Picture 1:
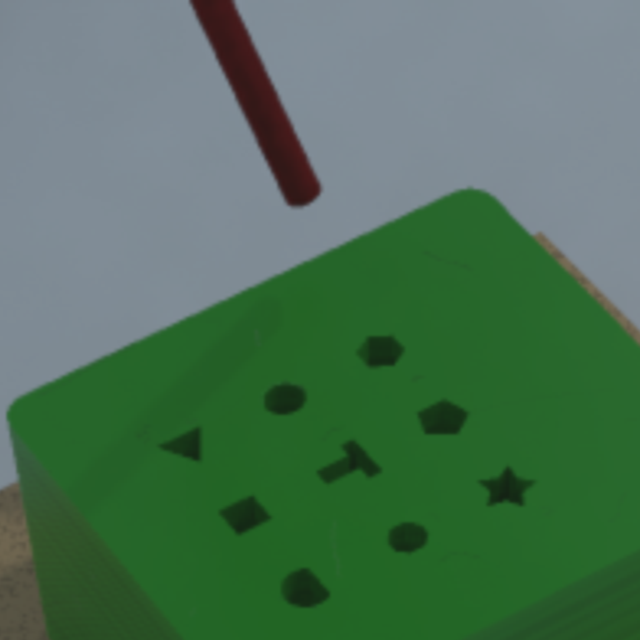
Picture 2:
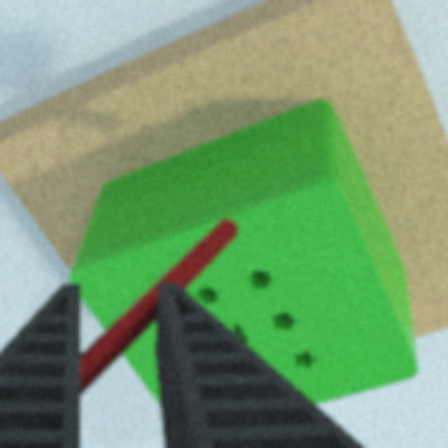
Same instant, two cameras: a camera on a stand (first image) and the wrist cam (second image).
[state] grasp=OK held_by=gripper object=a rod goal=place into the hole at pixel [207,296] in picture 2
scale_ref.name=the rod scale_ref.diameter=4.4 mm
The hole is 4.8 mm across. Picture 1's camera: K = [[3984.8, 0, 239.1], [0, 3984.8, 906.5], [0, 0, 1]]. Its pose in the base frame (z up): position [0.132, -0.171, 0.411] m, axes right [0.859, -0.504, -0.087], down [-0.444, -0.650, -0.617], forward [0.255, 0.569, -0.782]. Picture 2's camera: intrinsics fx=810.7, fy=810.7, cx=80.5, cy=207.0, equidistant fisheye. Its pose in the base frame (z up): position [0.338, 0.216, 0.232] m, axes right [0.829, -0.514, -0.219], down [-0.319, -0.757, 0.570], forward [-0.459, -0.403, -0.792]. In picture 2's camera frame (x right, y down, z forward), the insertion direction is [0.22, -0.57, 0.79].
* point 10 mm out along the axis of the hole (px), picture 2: [202, 327]
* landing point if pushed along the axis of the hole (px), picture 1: [309, 245]
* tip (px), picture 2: [228, 228]
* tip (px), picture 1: [305, 197]

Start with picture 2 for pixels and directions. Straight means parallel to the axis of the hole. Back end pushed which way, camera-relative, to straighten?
Away from the camera.

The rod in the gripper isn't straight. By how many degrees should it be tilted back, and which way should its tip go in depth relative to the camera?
11°, tip toward the camera
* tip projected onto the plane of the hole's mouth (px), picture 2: [231, 206]

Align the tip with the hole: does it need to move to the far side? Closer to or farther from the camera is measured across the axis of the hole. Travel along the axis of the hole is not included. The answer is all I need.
yes

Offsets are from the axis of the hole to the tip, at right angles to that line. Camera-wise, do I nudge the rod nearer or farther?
farther
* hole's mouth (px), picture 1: [283, 397]
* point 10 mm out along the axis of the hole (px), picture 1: [276, 332]

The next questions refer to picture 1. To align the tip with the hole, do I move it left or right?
left

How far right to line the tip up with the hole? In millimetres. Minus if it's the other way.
-4.7

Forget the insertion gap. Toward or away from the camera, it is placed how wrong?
Too far away from the camera
